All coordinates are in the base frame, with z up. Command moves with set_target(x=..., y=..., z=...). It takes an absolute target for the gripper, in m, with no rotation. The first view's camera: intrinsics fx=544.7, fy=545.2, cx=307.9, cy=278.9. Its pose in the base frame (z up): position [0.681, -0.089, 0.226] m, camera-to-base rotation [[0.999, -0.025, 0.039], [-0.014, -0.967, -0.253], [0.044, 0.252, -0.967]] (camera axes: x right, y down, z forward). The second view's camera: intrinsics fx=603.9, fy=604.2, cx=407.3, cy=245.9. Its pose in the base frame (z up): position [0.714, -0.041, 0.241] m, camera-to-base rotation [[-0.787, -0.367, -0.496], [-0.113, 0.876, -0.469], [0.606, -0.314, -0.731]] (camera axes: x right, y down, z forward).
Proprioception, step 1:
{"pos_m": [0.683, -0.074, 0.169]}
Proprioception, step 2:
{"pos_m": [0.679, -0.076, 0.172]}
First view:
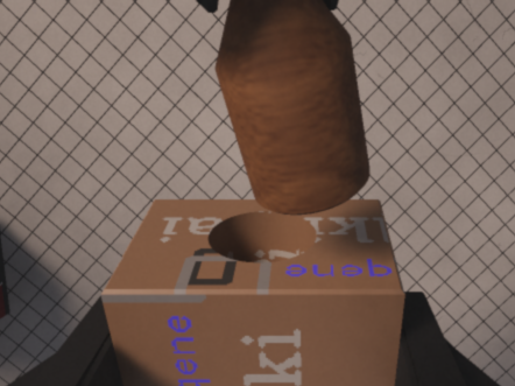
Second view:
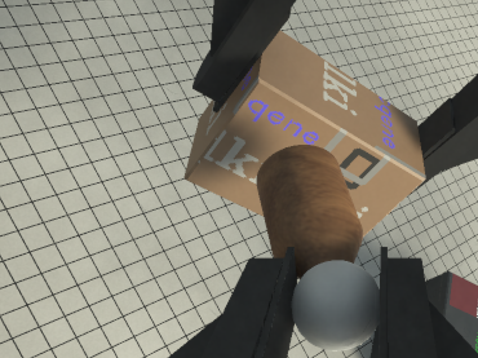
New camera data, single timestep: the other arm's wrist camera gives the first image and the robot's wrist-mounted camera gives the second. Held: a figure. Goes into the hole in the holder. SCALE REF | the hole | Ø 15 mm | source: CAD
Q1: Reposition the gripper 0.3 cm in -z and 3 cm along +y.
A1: set_target(x=0.679, y=-0.046, z=0.169)

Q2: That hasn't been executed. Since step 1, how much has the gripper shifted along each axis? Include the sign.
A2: [-0.004, -0.002, 0.003]

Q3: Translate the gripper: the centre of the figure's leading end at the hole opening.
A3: set_target(x=0.673, y=-0.084, z=0.159)
